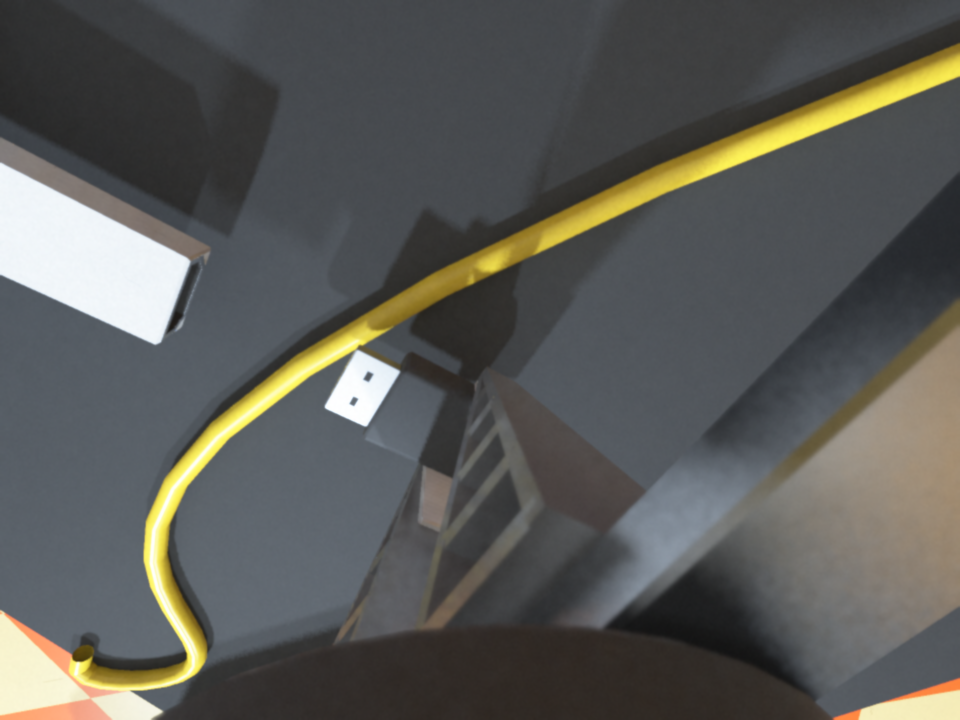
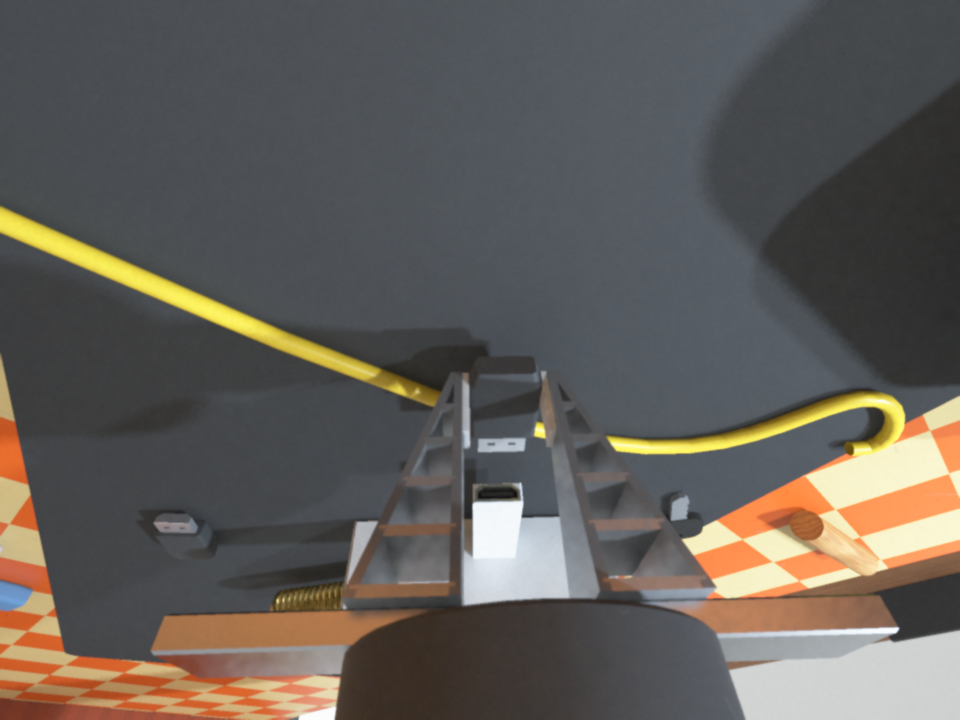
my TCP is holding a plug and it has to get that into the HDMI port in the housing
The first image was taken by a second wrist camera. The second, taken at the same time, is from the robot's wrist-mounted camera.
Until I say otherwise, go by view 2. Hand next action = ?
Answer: It's lined up and straight, so slide it straight in.
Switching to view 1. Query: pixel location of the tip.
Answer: (342, 373)
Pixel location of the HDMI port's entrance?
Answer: (185, 296)
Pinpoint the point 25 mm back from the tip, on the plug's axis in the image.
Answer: (455, 428)
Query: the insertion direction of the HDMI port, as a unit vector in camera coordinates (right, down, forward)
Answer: [-0.85, -0.46, -0.27]
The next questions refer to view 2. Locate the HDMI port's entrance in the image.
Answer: (497, 492)
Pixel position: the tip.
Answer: (500, 445)
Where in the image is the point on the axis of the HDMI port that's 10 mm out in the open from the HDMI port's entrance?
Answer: (498, 478)
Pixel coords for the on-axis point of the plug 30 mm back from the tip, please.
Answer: (504, 380)
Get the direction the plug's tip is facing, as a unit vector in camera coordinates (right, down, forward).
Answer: [-0.01, 0.71, 0.71]
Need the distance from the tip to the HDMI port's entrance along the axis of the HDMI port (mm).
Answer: 29 mm
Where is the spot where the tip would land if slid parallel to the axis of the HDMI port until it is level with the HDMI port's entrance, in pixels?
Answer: (497, 493)
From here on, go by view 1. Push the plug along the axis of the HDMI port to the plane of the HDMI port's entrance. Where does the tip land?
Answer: (185, 296)
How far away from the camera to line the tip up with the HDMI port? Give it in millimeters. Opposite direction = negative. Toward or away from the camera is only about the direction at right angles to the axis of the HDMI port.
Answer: 0
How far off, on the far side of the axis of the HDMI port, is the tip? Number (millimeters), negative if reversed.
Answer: 0
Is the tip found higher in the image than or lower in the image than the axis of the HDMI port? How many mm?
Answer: 0 mm
